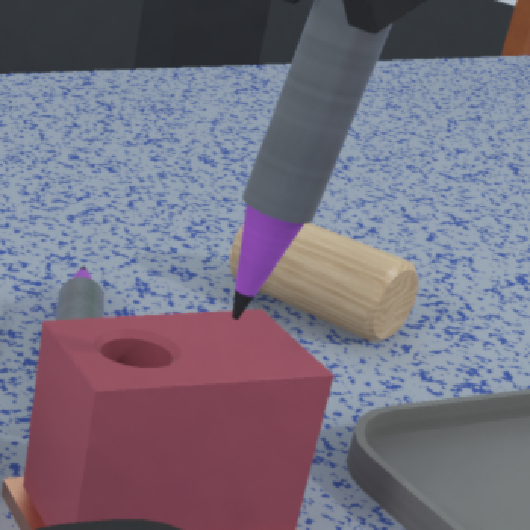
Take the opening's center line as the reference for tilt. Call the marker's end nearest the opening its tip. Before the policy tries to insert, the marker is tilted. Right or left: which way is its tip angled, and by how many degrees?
Left, 9.0 degrees
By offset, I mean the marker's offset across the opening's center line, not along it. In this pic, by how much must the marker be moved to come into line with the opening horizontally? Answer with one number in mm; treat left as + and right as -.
+19.7 mm
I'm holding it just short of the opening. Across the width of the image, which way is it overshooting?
To the right.
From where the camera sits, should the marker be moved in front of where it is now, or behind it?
behind
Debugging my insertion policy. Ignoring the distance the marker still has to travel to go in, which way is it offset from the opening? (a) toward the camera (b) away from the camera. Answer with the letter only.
a
